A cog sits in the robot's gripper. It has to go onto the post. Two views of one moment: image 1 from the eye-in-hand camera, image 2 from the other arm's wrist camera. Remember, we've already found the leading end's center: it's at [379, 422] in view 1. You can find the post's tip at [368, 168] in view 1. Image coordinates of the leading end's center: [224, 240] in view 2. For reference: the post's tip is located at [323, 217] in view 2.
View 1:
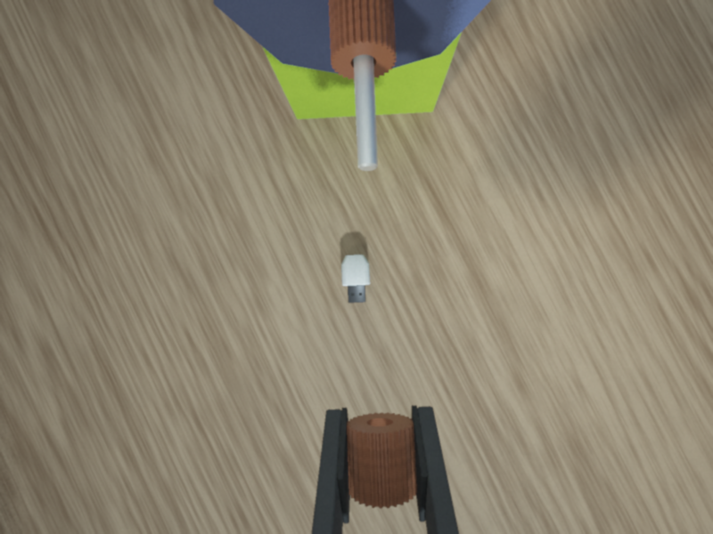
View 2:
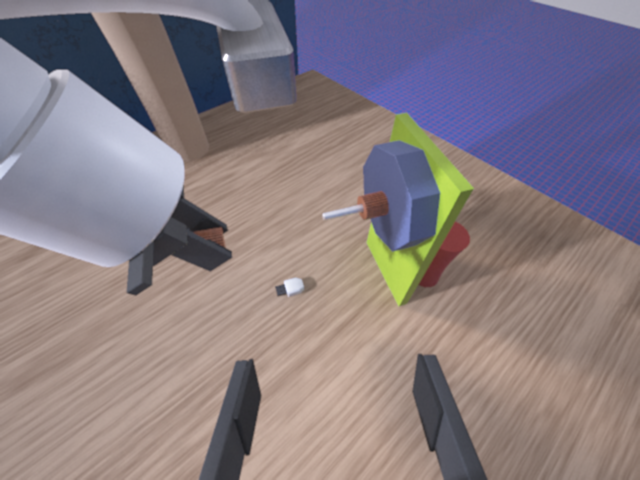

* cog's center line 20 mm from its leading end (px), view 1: [382, 489]
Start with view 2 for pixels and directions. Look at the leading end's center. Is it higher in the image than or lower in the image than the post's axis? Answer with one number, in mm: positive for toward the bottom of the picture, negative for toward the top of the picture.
0
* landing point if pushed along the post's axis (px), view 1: [369, 168]
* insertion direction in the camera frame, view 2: [0.95, -0.24, 0.19]
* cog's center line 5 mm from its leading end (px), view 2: [217, 241]
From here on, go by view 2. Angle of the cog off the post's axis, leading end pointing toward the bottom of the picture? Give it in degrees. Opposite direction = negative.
3
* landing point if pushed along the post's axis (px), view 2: [323, 217]
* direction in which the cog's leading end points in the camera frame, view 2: [0.95, -0.18, 0.26]
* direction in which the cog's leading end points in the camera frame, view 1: [-0.04, -0.99, 0.11]
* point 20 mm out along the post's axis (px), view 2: [299, 222]
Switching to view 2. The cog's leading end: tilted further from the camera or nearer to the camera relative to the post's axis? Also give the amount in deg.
further, 4°
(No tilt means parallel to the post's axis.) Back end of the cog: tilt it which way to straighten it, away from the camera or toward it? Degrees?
Away from the camera, 4°
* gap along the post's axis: 81 mm
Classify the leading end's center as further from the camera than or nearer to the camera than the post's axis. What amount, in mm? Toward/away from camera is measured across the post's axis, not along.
0 mm
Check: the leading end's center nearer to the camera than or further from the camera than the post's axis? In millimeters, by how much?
0 mm
